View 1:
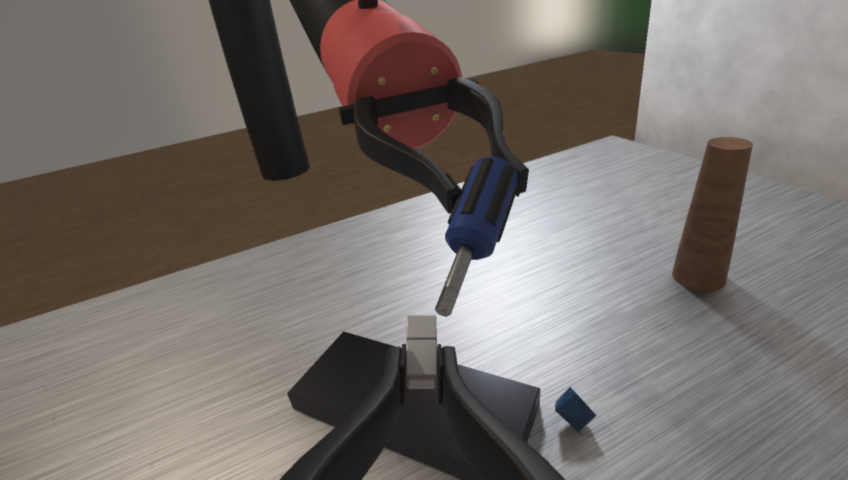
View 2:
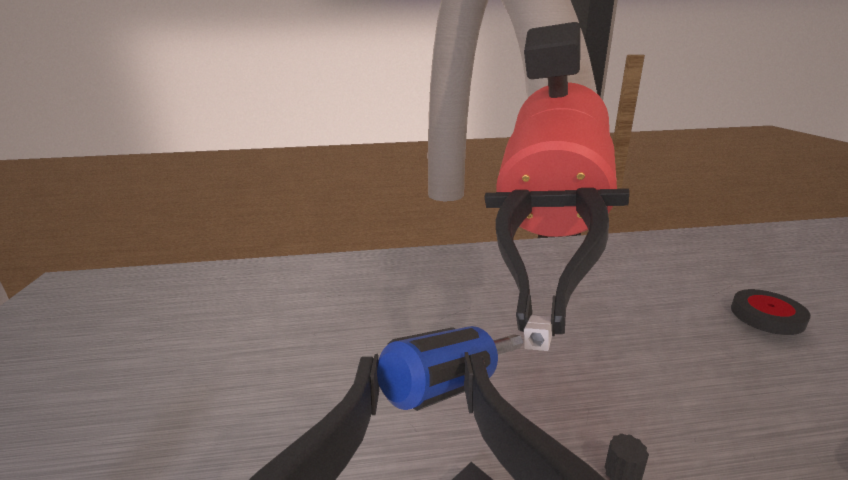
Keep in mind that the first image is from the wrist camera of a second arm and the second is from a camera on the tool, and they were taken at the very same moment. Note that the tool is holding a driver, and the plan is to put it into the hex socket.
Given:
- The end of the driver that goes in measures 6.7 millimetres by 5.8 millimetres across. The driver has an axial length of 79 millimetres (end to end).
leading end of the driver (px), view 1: [442, 313]
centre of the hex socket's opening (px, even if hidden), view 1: [421, 322]
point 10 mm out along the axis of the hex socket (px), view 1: [421, 300]
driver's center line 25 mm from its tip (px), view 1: [462, 260]
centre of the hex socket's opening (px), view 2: [536, 339]
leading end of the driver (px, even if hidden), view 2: [517, 341]
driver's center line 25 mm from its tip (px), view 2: [487, 350]
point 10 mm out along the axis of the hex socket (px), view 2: [533, 346]
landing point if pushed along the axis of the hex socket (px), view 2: [518, 338]
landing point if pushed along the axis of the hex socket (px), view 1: [442, 322]

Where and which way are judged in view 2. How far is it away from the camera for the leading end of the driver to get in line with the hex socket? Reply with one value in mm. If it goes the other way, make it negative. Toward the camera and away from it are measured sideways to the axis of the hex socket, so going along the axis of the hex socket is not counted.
-3.0

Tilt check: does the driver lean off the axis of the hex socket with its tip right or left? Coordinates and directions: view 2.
right
